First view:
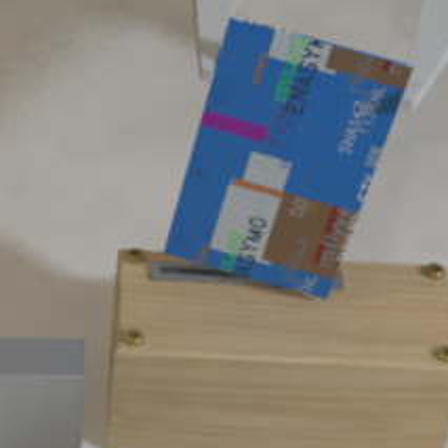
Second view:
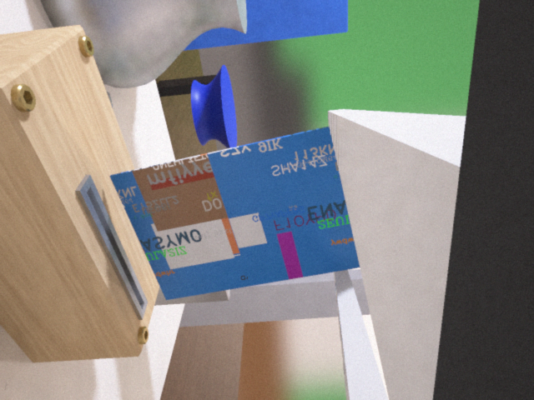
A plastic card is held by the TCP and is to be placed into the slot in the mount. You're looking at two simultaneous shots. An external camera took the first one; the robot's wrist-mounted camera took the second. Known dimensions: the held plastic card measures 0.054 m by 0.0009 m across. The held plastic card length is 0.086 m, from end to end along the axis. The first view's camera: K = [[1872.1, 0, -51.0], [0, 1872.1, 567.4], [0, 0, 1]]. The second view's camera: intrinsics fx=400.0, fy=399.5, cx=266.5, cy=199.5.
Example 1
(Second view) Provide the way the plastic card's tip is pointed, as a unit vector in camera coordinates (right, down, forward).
[-0.97, 0.19, 0.15]
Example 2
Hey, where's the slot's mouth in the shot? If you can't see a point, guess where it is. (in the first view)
[246, 274]
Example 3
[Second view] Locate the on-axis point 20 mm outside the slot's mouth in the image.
[175, 250]
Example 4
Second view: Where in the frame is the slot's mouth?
[119, 255]
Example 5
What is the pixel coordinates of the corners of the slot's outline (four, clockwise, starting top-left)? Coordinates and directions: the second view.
[90, 186], [144, 303], [142, 309], [86, 192]
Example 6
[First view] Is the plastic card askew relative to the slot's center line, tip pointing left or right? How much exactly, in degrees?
8 degrees left
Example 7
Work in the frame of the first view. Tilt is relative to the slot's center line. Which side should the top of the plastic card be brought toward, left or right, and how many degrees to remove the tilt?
Left, 8°
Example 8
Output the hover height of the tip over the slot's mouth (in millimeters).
5.0
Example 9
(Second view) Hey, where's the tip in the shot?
[140, 242]
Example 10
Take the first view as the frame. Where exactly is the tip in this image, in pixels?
[244, 275]
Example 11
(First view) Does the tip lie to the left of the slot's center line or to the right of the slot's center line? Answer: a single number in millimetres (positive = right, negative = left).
-0.6
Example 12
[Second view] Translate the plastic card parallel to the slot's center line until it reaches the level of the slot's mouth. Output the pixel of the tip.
[126, 243]
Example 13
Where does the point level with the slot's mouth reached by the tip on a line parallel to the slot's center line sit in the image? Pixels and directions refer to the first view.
[243, 288]
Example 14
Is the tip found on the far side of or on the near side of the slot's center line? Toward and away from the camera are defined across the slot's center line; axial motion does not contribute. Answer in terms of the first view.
near side
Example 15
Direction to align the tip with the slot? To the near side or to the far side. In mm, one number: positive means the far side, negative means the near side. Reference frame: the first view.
7.4
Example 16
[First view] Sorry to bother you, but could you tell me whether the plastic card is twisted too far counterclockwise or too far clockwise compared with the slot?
Clockwise
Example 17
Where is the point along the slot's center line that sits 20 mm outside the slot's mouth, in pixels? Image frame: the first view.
[254, 223]
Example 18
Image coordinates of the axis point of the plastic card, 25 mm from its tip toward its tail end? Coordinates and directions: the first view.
[265, 212]
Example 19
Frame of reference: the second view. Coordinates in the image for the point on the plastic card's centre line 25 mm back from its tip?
[205, 229]
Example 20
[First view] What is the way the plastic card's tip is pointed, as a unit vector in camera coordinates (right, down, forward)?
[-0.14, 0.66, 0.73]
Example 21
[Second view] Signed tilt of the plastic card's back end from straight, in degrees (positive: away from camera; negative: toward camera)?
-5°
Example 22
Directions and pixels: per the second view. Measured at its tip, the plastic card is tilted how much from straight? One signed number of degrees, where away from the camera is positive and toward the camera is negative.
+5°
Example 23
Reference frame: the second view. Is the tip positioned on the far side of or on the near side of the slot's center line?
far side
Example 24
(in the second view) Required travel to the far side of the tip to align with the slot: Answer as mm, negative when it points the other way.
-6.4
